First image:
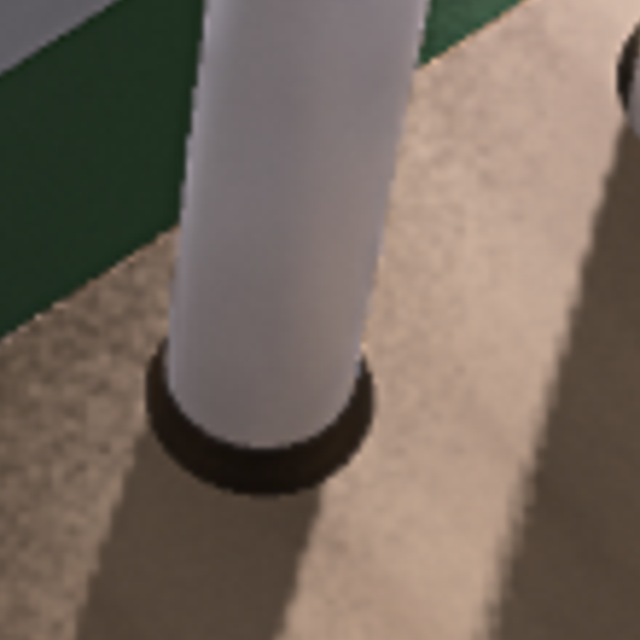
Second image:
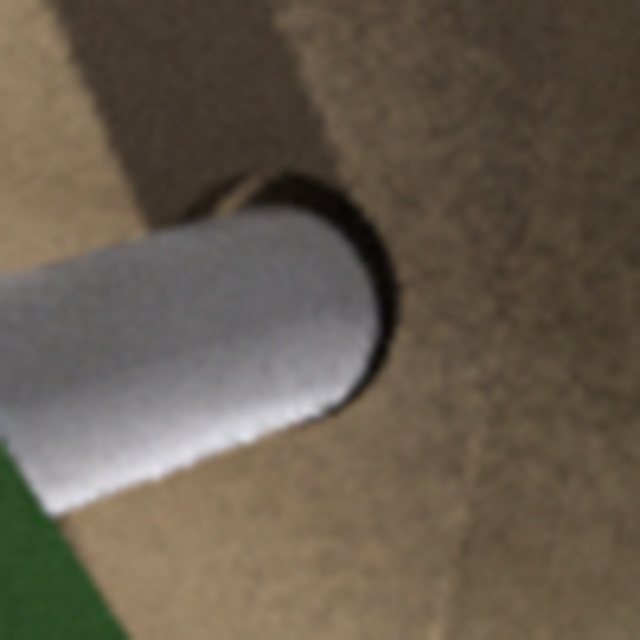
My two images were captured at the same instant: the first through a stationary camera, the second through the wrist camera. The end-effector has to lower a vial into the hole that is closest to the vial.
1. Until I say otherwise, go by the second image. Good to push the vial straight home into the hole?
Yes. It's lined up and straight, so slide it straight in.
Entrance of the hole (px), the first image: (259, 395)
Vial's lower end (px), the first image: (258, 371)
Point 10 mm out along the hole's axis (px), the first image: (272, 303)
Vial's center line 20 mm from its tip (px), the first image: (288, 179)
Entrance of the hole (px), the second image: (277, 298)
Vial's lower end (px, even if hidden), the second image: (279, 312)
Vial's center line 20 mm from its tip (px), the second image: (121, 363)
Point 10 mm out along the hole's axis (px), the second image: (203, 322)
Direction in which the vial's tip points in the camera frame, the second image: [0.43, -0.13, 0.89]
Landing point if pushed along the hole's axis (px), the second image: (288, 309)
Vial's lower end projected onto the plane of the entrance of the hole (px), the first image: (257, 383)

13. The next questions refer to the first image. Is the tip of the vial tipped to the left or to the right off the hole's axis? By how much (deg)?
0°
